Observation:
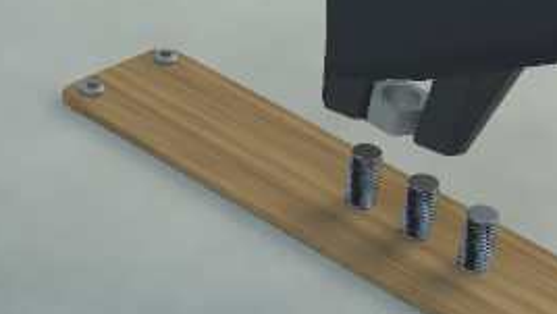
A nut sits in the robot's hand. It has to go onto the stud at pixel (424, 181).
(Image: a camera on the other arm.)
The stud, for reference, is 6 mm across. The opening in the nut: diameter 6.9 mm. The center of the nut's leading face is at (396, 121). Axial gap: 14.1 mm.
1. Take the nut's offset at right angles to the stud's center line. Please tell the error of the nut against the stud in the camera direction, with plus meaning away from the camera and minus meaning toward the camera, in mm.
-4.8 mm
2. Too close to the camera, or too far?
Too close.
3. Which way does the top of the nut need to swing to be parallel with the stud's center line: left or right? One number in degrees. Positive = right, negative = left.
-2
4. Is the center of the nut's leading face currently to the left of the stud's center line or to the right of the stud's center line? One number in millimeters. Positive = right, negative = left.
-6.6
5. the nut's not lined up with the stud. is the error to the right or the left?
to the left
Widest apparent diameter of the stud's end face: 32 px
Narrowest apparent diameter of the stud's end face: 17 px
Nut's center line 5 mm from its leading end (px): (401, 96)
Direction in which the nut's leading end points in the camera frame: [-0.16, 0.79, 0.60]
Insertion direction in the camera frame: [-0.13, 0.80, 0.59]
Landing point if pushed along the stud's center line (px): (385, 189)
